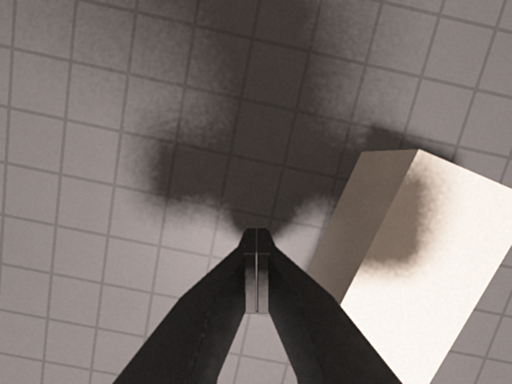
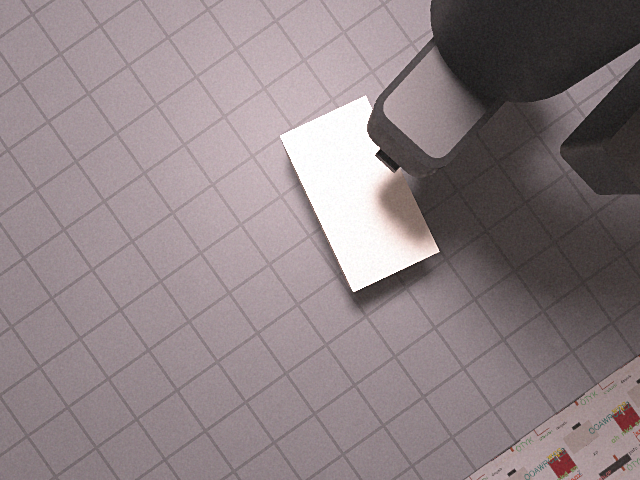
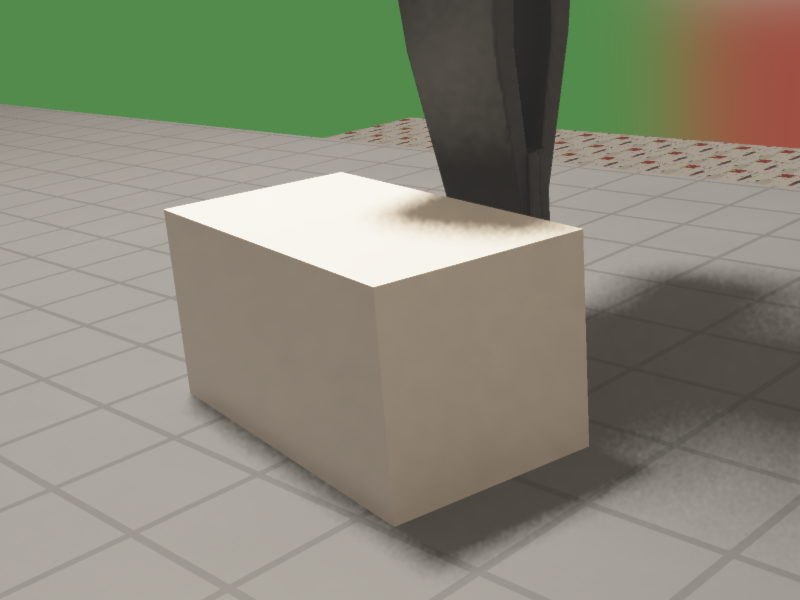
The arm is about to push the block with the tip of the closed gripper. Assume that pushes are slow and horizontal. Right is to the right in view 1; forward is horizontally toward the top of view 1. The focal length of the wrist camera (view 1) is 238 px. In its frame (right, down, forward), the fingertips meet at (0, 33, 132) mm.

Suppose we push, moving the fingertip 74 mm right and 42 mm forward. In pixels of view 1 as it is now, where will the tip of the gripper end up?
(397, 174)

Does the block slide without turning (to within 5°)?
No
